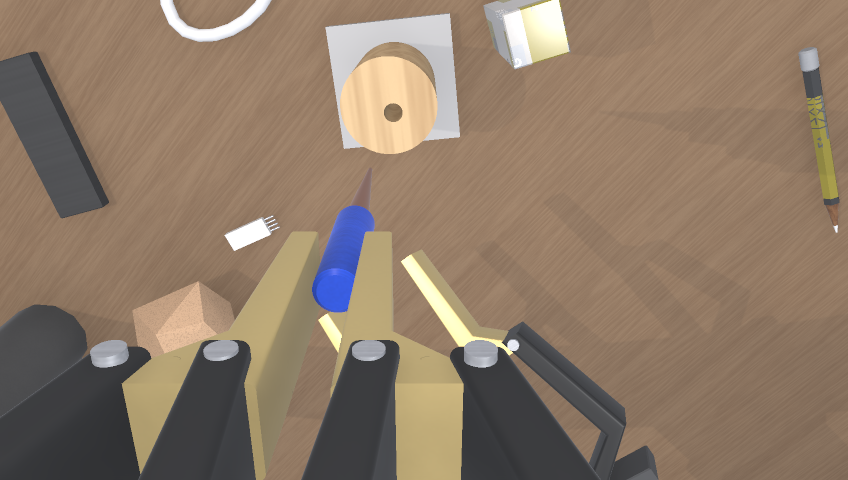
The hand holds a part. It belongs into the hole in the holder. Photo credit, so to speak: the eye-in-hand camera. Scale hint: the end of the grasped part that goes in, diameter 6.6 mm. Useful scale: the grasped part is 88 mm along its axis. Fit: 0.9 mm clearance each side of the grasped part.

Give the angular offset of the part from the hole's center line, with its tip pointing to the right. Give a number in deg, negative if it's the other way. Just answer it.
0
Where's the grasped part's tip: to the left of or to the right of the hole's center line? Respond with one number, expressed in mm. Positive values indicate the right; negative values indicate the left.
-3.5
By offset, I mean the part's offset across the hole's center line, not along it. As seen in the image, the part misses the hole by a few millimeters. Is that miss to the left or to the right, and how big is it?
To the left, 3.5 mm
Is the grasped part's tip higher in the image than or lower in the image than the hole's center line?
Lower
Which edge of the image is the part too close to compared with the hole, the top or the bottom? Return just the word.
bottom
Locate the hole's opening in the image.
[393, 112]
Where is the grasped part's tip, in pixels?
[370, 169]
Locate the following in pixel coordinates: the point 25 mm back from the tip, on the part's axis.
[363, 193]
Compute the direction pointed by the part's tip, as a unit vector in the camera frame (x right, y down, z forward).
[0.00, -0.38, 0.93]
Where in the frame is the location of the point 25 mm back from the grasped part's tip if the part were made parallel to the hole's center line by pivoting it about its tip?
[363, 193]
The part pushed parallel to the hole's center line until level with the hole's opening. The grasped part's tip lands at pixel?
[385, 114]
